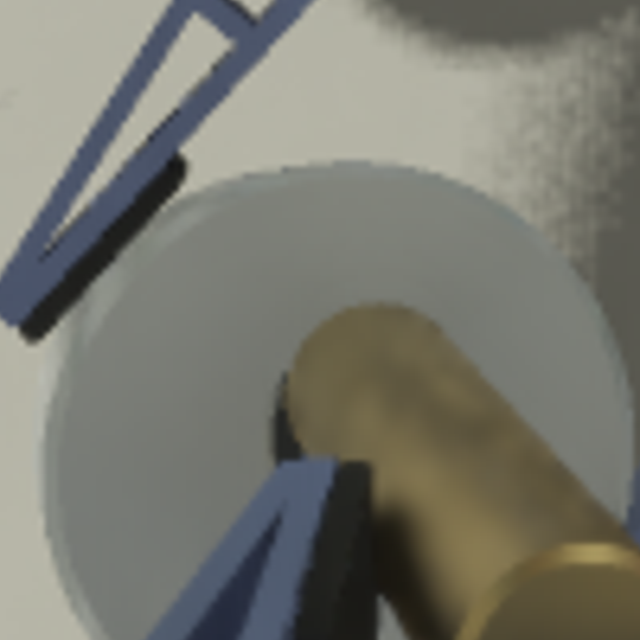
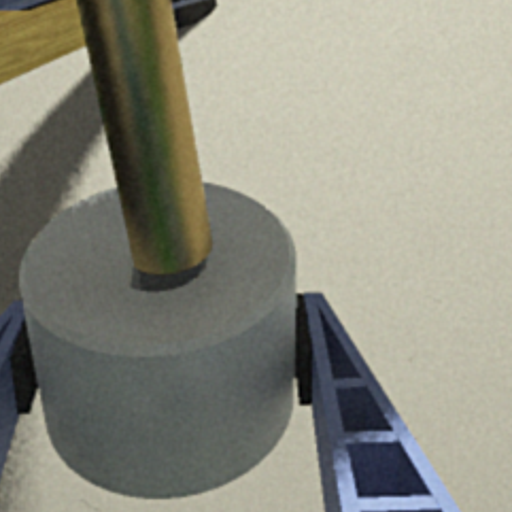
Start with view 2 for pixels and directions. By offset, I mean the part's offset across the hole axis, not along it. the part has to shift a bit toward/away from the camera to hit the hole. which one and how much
away, 3 mm

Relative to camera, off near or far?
Near

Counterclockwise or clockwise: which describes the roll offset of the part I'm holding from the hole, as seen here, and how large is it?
Clockwise, 22°.

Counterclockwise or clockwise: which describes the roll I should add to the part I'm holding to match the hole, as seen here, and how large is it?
Counterclockwise, 22°.

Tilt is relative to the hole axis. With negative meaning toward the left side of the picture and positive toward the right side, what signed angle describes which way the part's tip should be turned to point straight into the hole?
-6°

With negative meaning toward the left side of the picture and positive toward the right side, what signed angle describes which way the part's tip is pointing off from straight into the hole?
+6°

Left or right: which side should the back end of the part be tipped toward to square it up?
Right

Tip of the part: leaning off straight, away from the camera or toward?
Toward

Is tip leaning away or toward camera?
toward

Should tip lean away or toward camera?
away

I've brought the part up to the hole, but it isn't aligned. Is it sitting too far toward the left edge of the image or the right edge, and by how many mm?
The right edge, 2 mm
